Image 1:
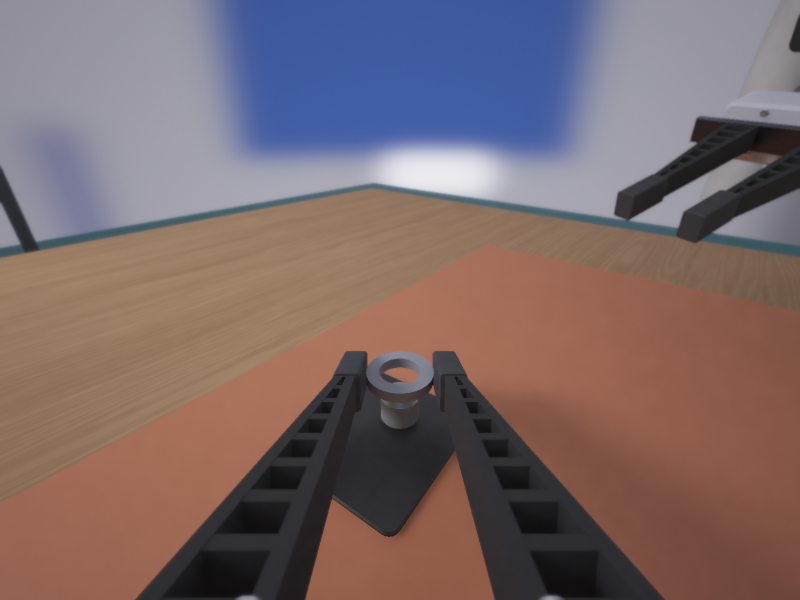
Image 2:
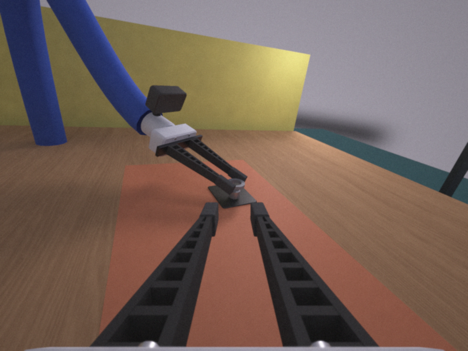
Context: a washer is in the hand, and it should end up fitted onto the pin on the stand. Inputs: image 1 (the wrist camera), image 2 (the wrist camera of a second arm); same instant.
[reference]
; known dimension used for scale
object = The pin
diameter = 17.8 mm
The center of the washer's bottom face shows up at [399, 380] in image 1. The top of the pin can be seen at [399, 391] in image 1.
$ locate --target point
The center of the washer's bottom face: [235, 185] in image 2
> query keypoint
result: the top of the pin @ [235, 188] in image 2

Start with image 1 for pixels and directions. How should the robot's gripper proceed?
It's lined up and straight, so slide it straight on.
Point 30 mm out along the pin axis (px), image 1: [399, 336]
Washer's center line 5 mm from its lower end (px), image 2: [235, 182]
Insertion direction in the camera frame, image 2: [-0.10, 0.91, 0.41]
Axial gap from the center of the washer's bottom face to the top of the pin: 6.7 mm
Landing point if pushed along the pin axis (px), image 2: [235, 189]
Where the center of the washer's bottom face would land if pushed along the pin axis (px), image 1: [400, 391]
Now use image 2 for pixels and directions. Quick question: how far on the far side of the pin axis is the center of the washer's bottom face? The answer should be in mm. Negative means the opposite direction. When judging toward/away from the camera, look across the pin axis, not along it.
0.0
